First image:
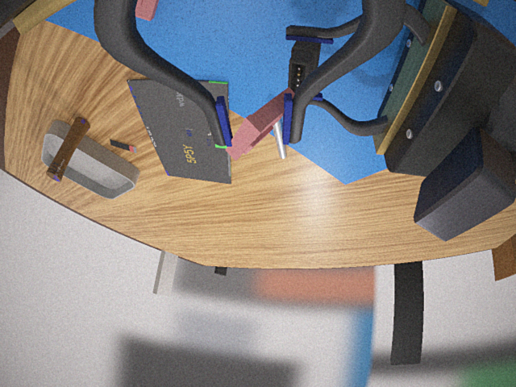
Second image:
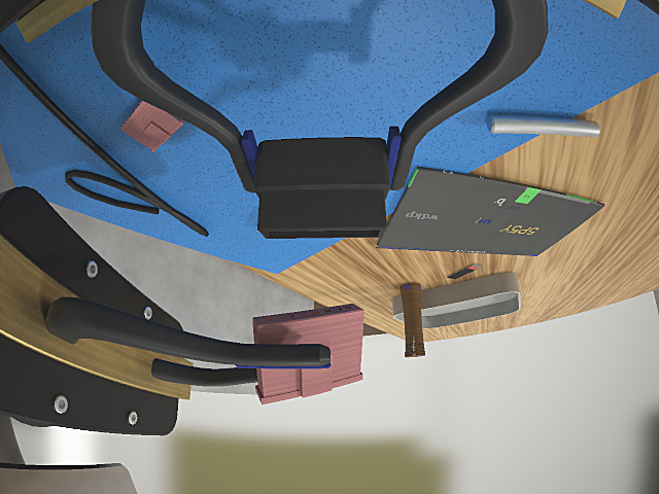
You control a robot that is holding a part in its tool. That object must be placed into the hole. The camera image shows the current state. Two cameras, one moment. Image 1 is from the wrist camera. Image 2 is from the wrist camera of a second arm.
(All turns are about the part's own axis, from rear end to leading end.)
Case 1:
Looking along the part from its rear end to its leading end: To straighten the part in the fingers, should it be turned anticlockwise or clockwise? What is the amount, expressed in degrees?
30° anticlockwise

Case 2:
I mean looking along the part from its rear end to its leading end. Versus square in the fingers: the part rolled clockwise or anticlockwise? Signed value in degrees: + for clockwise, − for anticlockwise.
30

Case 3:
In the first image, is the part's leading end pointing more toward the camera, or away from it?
away
